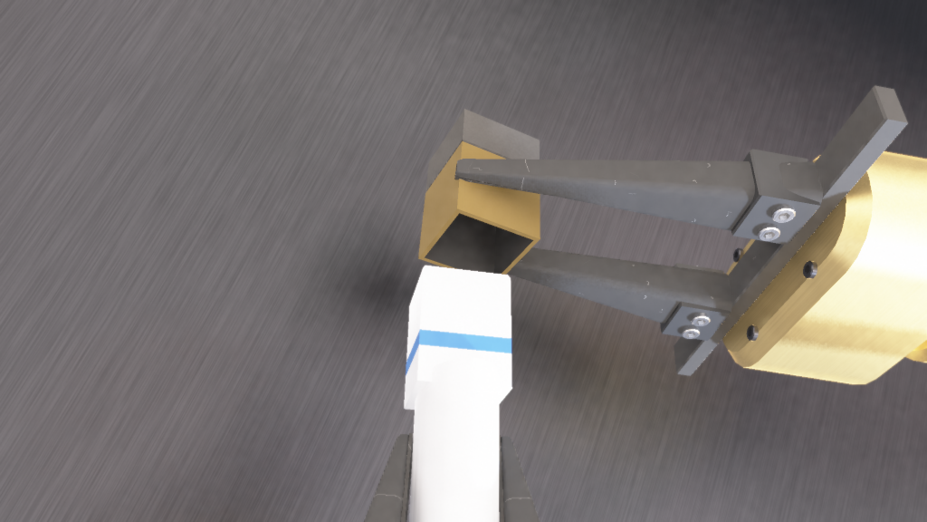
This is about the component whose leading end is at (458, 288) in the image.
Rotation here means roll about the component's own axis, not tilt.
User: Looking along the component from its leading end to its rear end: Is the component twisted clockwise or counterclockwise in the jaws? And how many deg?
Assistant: counterclockwise, 11°

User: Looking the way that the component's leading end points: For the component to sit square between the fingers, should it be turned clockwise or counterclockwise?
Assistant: counterclockwise
